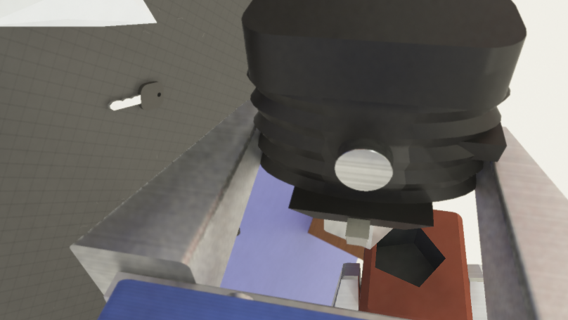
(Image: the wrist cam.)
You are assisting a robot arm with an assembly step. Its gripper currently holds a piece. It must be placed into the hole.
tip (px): [360, 217]
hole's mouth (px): [407, 252]
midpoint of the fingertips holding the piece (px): [369, 126]
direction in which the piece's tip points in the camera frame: [0.03, 0.75, 0.66]
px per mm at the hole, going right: 3.0
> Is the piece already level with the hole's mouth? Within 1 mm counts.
no
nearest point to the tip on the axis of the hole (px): [419, 207]
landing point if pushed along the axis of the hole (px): [354, 262]
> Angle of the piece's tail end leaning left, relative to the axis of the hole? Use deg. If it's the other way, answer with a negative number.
1
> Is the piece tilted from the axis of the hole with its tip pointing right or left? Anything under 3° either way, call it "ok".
ok
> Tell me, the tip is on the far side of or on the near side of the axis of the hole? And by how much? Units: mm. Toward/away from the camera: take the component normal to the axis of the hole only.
9 mm to the near side
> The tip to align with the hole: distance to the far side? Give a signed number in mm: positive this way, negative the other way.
9
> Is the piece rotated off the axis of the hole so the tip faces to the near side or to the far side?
near side
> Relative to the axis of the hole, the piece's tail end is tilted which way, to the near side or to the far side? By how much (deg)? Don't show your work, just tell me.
2° to the far side
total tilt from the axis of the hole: 2°
